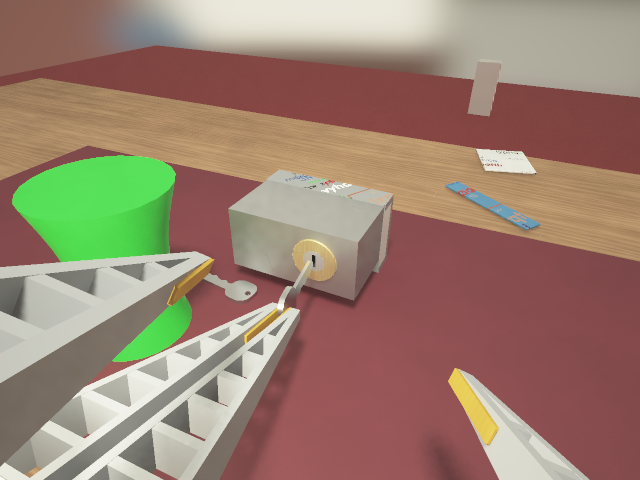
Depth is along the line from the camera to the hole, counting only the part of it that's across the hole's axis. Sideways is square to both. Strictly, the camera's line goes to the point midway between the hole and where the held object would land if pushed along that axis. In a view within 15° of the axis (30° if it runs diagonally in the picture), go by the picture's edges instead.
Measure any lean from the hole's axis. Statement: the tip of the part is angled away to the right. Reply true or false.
false

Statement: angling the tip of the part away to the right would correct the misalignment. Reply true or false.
true

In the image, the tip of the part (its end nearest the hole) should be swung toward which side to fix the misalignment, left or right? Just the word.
right

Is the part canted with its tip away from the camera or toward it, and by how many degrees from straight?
Tip away from the camera, 5°

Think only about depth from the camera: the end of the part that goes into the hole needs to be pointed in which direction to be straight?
Toward the camera

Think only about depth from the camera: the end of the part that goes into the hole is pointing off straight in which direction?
Away from the camera
